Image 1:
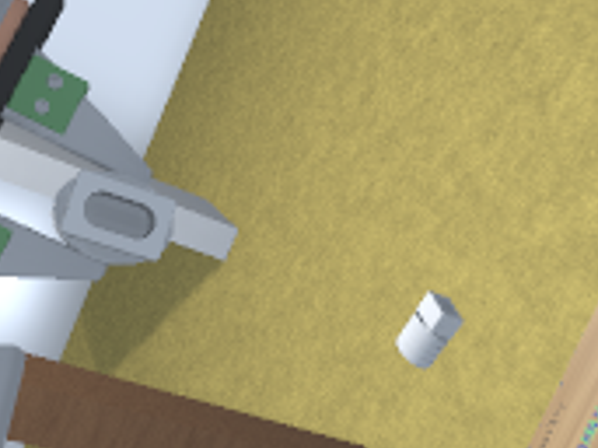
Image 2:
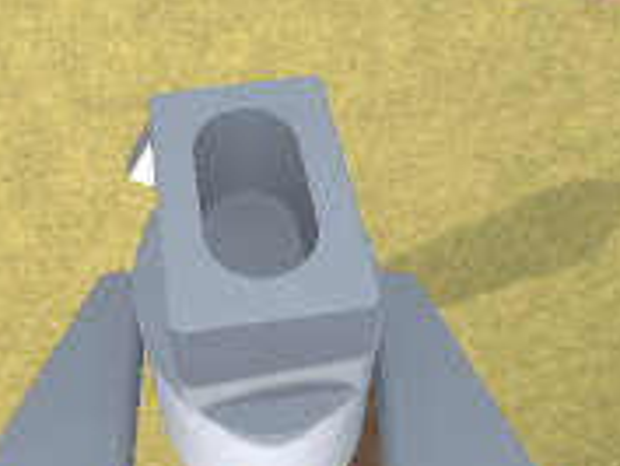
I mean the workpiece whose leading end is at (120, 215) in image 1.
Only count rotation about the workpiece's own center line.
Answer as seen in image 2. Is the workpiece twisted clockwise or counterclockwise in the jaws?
Counterclockwise
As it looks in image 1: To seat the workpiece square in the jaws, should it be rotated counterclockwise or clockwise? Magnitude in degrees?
Clockwise, 8.2°
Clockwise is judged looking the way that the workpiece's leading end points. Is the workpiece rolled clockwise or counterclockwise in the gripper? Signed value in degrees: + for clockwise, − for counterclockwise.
+8.2
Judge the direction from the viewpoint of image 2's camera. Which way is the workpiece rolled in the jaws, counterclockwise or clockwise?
Counterclockwise
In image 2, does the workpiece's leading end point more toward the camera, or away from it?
Toward
